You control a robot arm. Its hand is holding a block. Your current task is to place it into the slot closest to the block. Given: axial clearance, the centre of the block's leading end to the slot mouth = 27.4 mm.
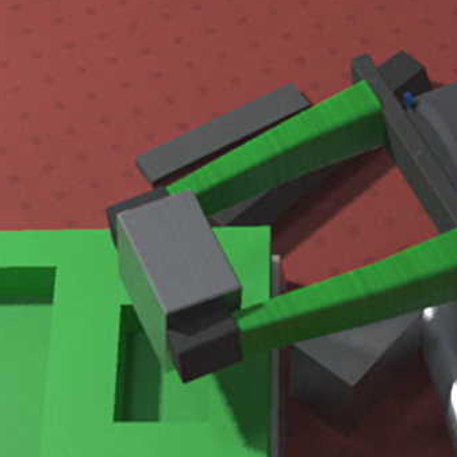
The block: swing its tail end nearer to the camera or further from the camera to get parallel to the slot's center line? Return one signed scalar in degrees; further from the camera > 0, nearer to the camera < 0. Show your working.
If it were straight, the block would be seen about 33° from end-on
It's seen about 31° from end-on
Its tail end leans 33 - 31 = 2° nearer to the camera, so its leading end points further from the camera
Final answer: 2
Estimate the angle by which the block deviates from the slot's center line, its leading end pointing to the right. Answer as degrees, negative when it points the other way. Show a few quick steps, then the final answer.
Leading end at (178, 311)
30 mm back along its center line: (178, 257)
If it were straight, that would be at (168, 256)
The difference has a component of 9.6 px to the right
At about 3.42 px/mm, that's 9.6 / 3.42 = 2.8 mm
Its tail end leans asin(2.8 / 30) = 5° that way, so its leading end points to the left
Final answer: -5
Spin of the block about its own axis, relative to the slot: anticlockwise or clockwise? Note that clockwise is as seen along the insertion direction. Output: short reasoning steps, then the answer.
Across its leading end, its midline runs from (143, 323) to (212, 299)
Matched to the slot, that would run from (140, 310) to (215, 313)
So it's rolled about 25° anticlockwise
Final answer: anticlockwise
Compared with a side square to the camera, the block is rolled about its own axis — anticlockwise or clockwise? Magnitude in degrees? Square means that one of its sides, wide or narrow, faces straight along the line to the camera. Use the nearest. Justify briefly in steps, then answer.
Across its leading end, its midline runs from (143, 323) to (212, 299)
Square to the camera, that would run from (140, 310) to (215, 312)
So it's rolled about 24° anticlockwise
Final answer: 24° anticlockwise
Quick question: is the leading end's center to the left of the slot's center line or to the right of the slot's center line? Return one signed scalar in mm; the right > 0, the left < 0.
7.1
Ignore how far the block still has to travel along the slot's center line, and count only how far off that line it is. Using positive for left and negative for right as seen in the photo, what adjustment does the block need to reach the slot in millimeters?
+7.1 mm
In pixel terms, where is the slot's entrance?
(163, 361)
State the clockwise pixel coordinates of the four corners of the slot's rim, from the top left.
(120, 304), (212, 303), (208, 422), (112, 422)
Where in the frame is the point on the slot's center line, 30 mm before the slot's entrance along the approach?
(154, 310)
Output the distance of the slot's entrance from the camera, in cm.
62.8 cm
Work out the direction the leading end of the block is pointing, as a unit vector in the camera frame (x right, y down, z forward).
[0.04, 0.61, 0.79]
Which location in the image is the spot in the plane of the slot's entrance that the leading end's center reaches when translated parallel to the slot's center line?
(185, 358)
